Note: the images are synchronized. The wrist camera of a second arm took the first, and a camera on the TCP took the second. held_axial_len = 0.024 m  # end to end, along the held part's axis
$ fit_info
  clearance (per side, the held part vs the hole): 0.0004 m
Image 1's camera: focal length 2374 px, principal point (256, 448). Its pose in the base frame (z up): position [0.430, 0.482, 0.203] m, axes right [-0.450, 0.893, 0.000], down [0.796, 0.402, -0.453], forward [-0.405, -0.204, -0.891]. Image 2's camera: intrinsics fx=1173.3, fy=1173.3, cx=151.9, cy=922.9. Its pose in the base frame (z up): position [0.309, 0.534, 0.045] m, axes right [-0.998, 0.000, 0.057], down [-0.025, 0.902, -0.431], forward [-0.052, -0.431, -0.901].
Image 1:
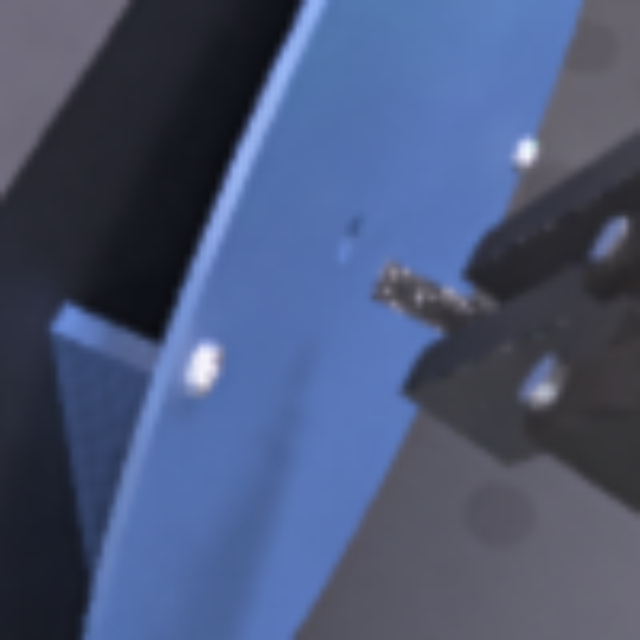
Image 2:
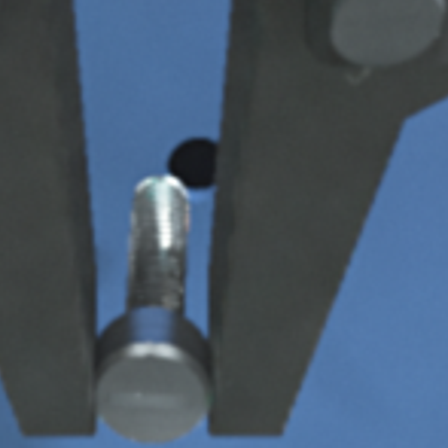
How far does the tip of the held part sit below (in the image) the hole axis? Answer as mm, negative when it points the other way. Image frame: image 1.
+2.8
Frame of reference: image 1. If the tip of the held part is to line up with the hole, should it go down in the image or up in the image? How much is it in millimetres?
up, 2.8 mm
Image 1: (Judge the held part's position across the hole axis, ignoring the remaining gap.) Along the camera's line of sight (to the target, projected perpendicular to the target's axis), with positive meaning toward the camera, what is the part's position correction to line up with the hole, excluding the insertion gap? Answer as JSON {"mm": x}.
{"mm": -1.9}
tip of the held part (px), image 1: (380, 279)
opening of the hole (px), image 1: (349, 239)
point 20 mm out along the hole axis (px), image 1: (515, 309)
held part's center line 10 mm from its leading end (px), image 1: (462, 318)
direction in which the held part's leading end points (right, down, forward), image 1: [-0.88, -0.44, 0.20]
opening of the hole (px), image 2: (198, 170)
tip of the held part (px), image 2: (160, 202)
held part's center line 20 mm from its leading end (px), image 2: (152, 367)
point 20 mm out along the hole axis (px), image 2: (202, 324)
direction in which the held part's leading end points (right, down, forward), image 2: [0.04, -0.91, 0.42]
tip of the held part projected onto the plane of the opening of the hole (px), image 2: (160, 164)
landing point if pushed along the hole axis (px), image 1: (336, 260)
